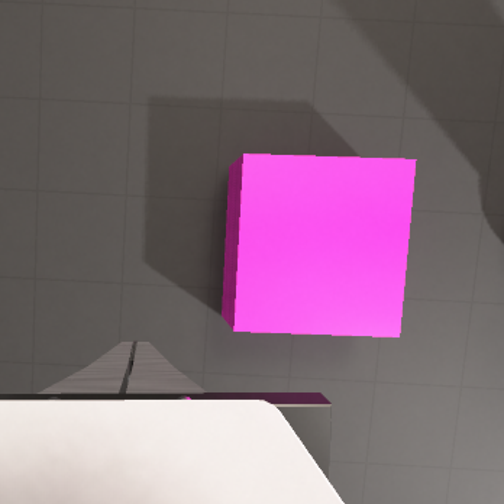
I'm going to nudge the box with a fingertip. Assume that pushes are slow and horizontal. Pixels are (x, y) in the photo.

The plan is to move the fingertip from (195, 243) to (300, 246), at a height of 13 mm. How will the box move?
It slides along with almost no turn.
